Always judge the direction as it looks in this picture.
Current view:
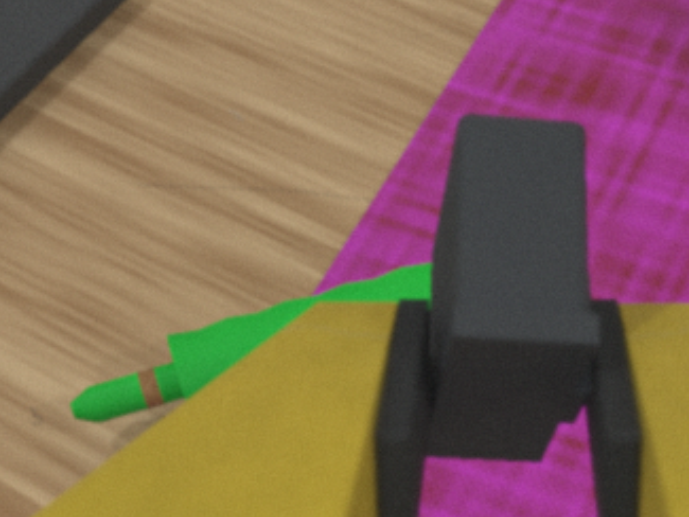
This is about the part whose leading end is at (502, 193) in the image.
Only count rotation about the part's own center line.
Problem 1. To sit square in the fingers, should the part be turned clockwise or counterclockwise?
counterclockwise
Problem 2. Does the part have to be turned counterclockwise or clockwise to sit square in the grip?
counterclockwise
